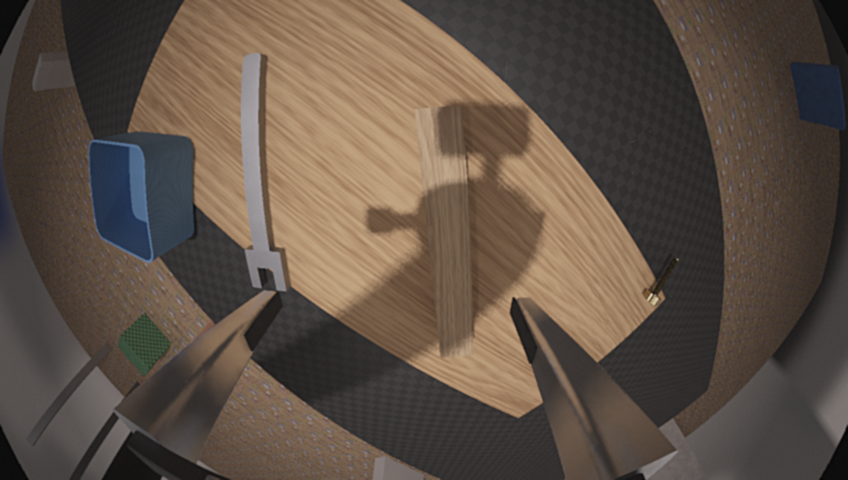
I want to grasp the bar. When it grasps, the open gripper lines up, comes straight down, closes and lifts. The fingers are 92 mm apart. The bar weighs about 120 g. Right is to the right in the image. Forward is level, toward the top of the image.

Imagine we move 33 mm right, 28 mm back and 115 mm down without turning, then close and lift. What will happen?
It's held firmly, and lifts cleanly.
